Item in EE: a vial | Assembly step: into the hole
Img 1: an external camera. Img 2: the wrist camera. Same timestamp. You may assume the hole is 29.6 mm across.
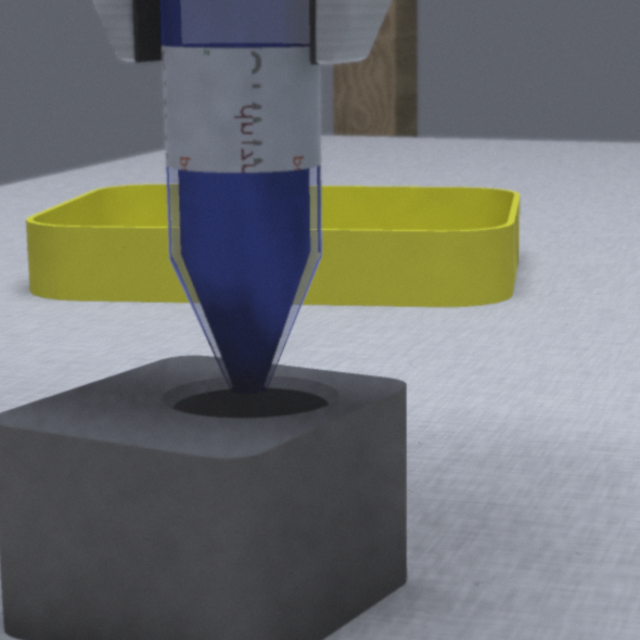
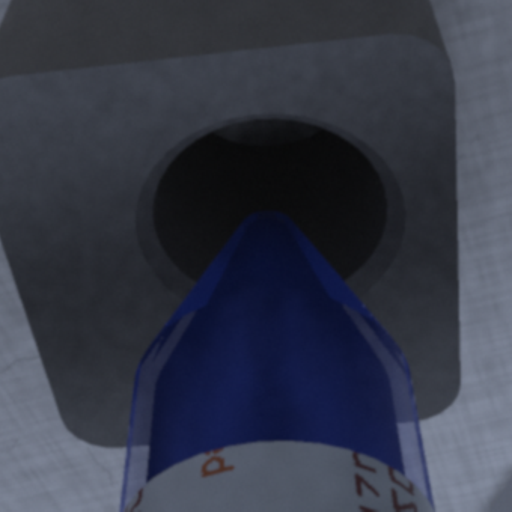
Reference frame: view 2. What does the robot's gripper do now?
It's lined up and straight, so push it straight in.
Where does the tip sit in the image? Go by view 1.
[248, 389]
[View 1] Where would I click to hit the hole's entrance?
[250, 395]
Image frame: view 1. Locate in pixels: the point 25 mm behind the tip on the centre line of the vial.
[245, 259]
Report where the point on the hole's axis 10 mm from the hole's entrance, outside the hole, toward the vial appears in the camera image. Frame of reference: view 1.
[249, 344]
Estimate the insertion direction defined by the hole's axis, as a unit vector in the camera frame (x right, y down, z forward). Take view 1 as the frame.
[0.00, 0.97, 0.24]
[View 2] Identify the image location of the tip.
[267, 233]
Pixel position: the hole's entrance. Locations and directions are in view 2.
[270, 226]
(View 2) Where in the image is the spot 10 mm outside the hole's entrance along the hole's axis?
[272, 281]
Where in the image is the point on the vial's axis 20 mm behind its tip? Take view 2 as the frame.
[271, 354]
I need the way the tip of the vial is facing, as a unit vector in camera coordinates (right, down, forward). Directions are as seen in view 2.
[-0.01, -0.54, 0.84]
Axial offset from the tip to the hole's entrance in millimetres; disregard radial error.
1 mm
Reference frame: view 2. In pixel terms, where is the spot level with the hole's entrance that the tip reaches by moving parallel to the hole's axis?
[267, 226]
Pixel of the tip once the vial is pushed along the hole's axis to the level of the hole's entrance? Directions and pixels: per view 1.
[248, 395]
